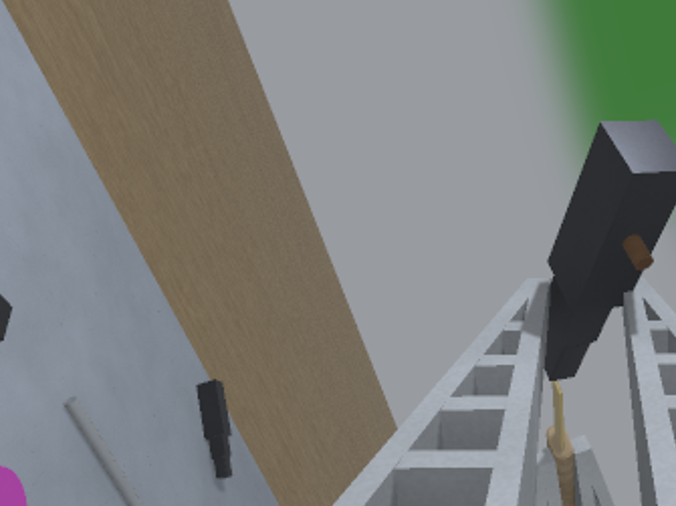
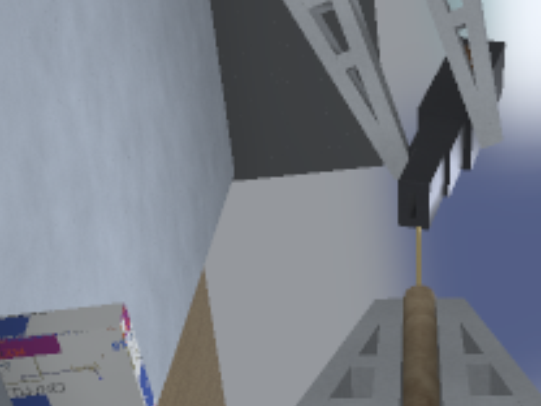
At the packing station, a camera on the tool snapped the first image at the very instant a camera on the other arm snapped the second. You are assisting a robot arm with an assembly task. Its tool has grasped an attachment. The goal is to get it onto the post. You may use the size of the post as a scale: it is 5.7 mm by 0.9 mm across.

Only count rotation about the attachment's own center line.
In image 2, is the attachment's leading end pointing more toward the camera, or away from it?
Toward
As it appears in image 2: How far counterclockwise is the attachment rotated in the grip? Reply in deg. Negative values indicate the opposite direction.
-23
